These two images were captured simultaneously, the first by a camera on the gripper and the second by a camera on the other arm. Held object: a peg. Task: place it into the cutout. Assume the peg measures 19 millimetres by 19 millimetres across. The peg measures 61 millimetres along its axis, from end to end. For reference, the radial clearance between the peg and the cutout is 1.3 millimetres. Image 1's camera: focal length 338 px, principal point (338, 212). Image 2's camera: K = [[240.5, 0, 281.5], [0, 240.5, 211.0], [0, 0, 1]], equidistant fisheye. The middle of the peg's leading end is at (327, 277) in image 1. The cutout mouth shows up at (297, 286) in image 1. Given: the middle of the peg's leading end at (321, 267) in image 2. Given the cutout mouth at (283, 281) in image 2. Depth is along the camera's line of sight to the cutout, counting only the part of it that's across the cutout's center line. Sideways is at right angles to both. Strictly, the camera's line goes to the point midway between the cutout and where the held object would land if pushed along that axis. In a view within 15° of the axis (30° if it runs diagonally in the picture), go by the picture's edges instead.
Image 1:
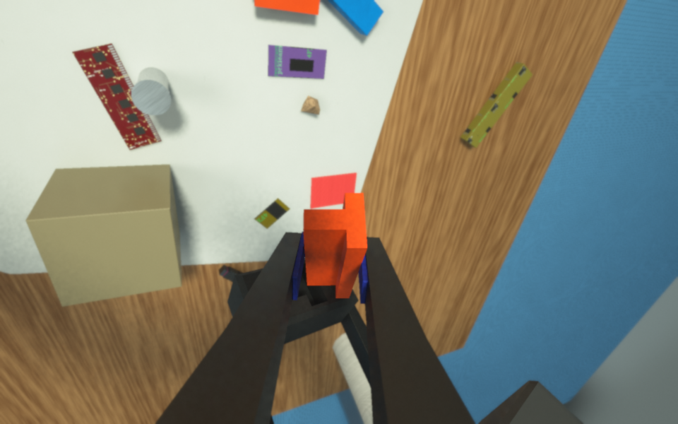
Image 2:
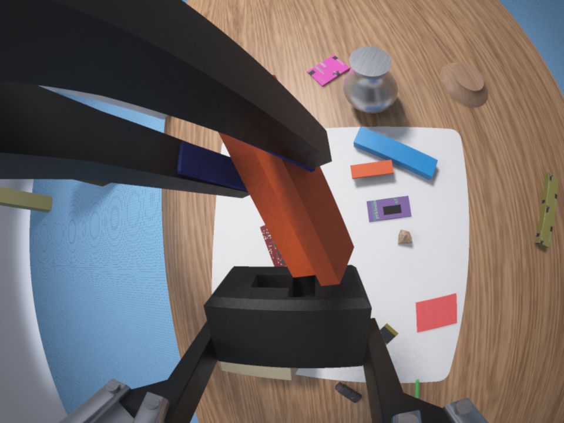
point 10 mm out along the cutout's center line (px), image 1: (304, 275)
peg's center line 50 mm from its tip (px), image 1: (332, 233)
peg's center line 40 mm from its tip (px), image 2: (265, 153)
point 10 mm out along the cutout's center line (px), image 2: (282, 254)
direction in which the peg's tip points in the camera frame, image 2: [0.43, 0.87, 0.22]
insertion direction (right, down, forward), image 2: [0.06, 0.98, 0.19]
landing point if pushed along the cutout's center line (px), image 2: (321, 283)
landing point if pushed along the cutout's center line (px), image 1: (323, 284)
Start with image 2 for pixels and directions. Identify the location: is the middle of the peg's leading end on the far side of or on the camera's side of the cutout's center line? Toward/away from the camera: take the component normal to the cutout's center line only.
camera's side
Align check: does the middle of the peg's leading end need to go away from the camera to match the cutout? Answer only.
yes
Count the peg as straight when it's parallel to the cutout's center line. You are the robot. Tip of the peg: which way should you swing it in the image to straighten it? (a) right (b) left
b
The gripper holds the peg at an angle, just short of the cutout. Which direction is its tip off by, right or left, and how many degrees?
Right, 22 degrees
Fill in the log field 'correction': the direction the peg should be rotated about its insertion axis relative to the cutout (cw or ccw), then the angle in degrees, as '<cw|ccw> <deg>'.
ccw 24
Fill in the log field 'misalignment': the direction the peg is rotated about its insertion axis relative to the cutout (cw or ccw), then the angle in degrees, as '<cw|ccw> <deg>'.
cw 24
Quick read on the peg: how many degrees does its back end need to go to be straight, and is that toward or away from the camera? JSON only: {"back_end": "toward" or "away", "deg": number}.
{"back_end": "away", "deg": 5}
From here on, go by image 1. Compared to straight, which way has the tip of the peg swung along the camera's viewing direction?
Away from the camera
